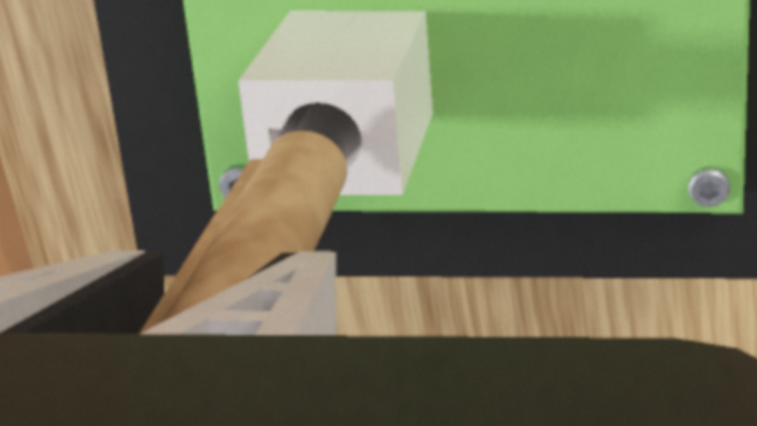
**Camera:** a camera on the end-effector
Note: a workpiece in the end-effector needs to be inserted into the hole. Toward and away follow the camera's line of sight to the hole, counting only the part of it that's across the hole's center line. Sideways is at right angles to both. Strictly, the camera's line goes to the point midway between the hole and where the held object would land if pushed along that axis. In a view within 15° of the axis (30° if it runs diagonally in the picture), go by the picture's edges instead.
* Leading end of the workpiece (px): (306, 168)
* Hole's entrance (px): (321, 138)
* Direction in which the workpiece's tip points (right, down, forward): [0.02, -0.37, 0.93]
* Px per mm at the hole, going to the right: 7.5
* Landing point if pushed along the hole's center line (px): (322, 138)
